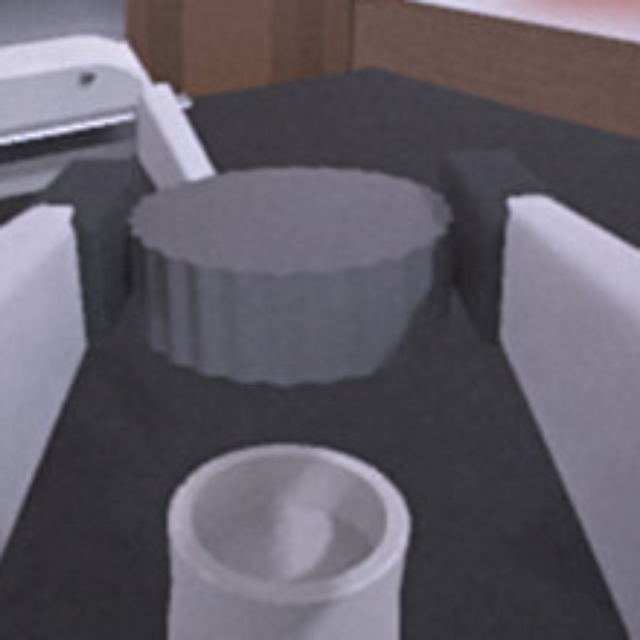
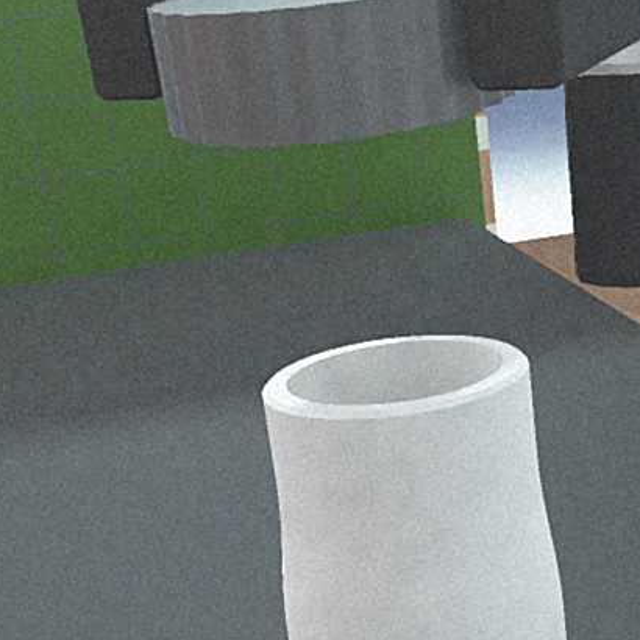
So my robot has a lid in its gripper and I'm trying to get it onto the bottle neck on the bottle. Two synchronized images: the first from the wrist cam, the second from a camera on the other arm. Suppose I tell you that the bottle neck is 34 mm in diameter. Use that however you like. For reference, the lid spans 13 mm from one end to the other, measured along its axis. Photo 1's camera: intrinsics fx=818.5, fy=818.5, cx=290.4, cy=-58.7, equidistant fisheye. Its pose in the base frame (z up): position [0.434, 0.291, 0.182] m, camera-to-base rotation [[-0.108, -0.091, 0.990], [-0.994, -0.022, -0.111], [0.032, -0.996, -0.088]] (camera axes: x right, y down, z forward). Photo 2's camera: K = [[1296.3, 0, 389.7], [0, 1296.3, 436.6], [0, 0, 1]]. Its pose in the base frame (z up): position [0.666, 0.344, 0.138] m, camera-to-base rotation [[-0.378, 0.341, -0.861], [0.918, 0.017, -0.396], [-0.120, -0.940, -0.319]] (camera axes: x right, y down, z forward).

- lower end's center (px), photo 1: [292, 306]
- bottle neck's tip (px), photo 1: [289, 514]
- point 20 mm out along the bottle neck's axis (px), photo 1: [293, 410]
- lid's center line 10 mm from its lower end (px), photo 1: [290, 235]
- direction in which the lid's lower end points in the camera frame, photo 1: [0.02, 1.00, 0.00]
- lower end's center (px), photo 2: [344, 104]
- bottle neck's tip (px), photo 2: [394, 370]
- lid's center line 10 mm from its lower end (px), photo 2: [332, 14]
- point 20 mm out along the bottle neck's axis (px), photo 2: [374, 213]
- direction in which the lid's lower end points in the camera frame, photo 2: [0.12, 0.90, 0.41]
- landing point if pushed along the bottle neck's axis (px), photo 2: [379, 382]
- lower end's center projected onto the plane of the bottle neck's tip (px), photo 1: [285, 491]

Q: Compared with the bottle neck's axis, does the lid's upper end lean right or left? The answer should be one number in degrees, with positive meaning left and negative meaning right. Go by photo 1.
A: +3

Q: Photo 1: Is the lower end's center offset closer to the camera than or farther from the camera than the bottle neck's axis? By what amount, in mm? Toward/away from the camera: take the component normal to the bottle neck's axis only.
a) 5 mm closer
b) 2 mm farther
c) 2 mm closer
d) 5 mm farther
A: d

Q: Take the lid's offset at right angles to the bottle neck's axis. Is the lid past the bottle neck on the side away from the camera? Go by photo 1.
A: Yes

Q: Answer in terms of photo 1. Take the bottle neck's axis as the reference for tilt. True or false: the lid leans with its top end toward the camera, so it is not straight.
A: False

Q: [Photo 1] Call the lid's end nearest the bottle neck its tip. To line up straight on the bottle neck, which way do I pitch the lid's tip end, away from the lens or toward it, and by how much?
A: Away from the lens, 5°

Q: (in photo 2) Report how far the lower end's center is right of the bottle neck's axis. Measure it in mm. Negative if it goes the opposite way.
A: -2
